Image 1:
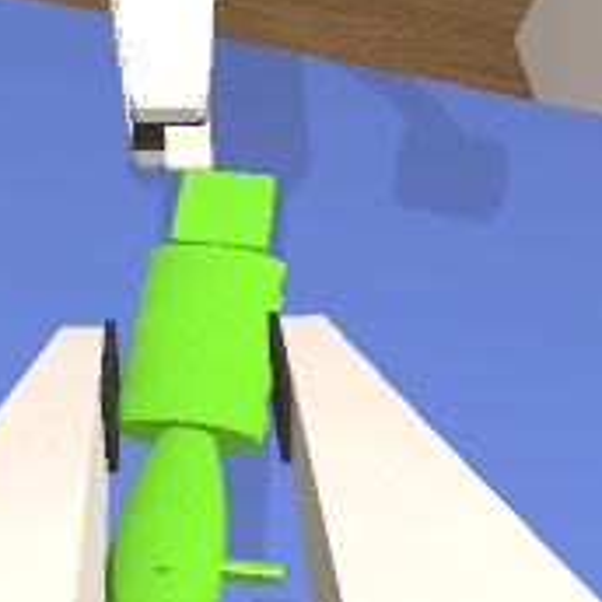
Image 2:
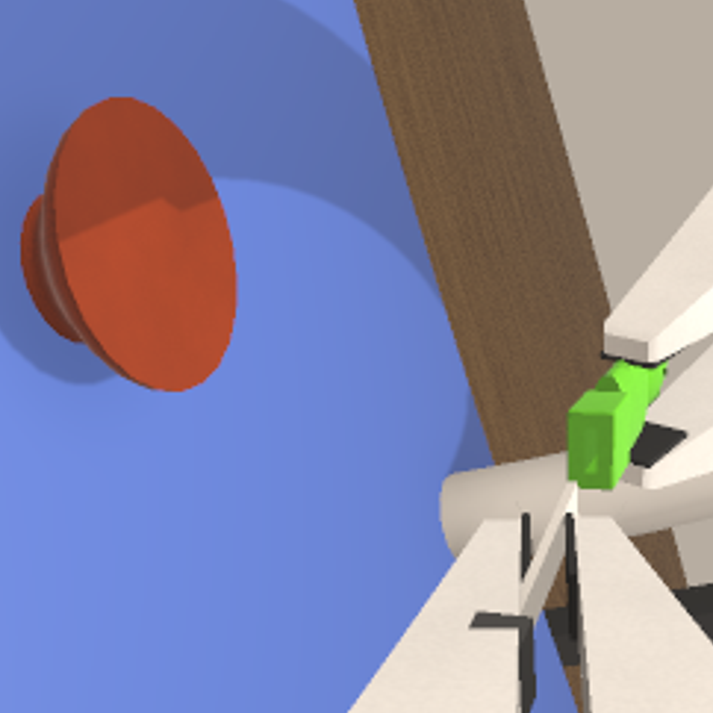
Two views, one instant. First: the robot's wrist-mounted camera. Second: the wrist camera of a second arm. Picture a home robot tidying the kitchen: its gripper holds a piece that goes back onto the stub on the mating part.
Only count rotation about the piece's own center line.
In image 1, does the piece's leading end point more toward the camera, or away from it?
Away

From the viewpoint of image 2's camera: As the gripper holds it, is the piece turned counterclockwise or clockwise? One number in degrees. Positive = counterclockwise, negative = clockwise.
3

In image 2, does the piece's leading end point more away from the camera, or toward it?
Toward

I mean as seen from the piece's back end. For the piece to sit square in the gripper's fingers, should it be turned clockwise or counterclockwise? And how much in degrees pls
Counterclockwise, 3°
